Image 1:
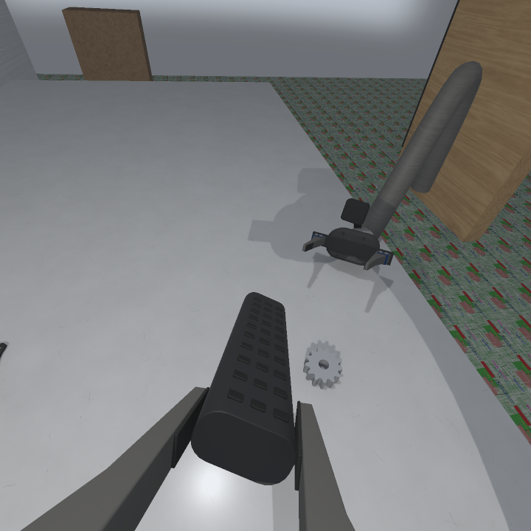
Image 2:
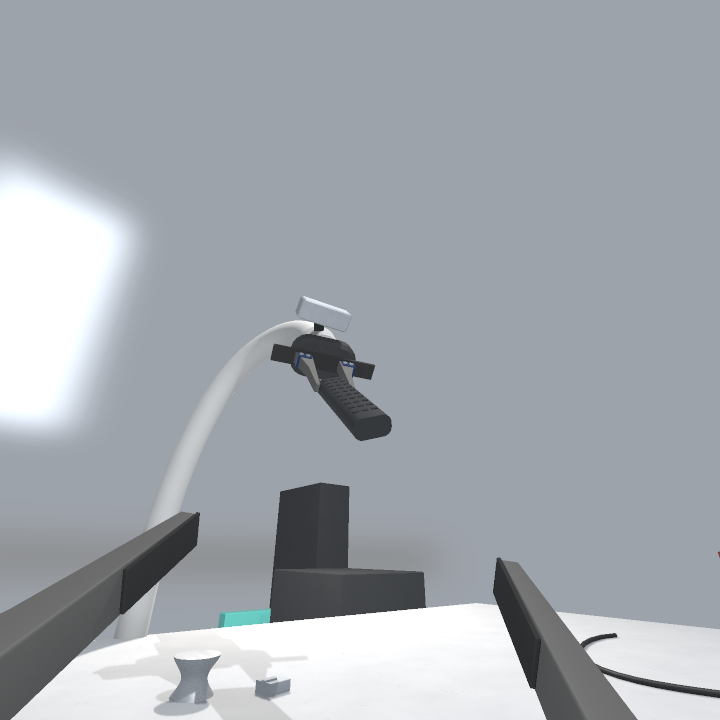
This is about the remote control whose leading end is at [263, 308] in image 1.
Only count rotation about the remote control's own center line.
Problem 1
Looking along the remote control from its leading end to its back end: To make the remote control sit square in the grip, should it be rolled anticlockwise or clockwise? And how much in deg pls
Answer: clockwise, 19°

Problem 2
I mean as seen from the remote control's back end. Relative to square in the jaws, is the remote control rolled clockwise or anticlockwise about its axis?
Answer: clockwise

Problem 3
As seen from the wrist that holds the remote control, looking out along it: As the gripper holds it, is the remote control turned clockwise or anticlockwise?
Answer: clockwise

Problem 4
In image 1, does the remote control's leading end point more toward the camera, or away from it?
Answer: away
